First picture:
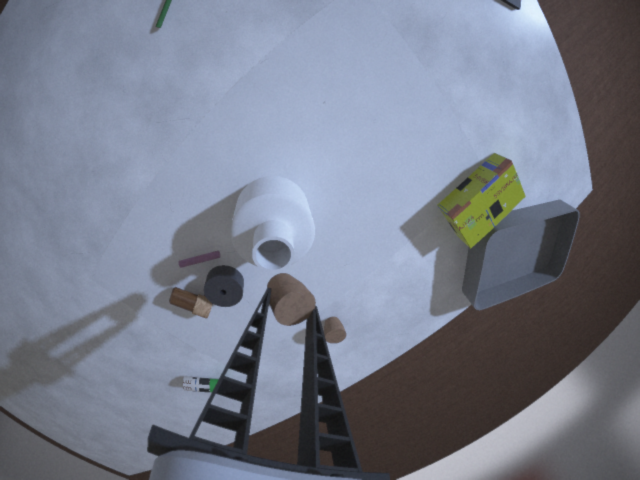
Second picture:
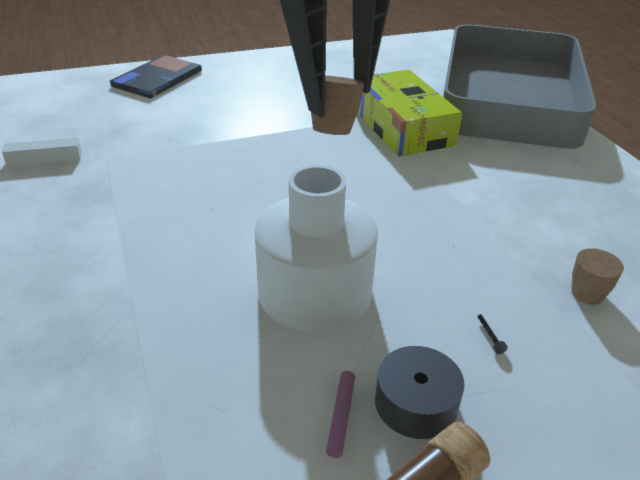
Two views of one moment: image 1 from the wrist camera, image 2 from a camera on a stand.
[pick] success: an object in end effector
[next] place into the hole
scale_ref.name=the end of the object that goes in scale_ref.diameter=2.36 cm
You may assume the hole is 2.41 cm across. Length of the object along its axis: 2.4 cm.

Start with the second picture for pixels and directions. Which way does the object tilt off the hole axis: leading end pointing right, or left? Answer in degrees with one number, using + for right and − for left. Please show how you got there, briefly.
Leading end at (331, 130)
20 mm back along its center line: (336, 88)
If it were straight, that would be at (332, 91)
The difference has a component of 3.6 px right
At about 2.16 px/mm, that's 3.6 / 2.16 = 1.7 mm
Its tail end leans asin(1.7 / 20) = 5° that way, so its leading end points left
Answer: -5

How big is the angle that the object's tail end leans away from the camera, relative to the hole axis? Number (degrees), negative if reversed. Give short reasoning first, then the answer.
Leading end at (331, 130)
20 mm back along its center line: (336, 88)
If it were straight, that would be at (332, 91)
The difference has a component of 5.4 px farther from the camera
At about 0.92 px/mm, that's 5.4 / 0.92 = 5.9 mm
Its tail end leans asin(5.9 / 20) = 17° that way, so its leading end points closer to the camera
Answer: +17
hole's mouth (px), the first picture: (273, 255)
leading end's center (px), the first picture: (280, 285)
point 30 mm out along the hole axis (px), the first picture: (274, 281)
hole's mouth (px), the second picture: (317, 179)
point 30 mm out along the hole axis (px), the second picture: (318, 126)
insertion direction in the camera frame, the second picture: [-0.02, 0.79, 0.62]
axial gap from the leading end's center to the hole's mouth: 27.1 mm
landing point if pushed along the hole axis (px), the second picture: (329, 178)
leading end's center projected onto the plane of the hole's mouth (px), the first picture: (278, 261)

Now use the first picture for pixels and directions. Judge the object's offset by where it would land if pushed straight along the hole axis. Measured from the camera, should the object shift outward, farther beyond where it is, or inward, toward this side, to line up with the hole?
Inward

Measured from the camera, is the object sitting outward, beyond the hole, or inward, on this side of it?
Outward

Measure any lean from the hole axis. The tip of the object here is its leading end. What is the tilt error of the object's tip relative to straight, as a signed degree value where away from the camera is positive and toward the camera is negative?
+2°

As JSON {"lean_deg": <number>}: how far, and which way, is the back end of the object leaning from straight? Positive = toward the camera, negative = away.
{"lean_deg": 2}

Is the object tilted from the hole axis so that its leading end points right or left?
left
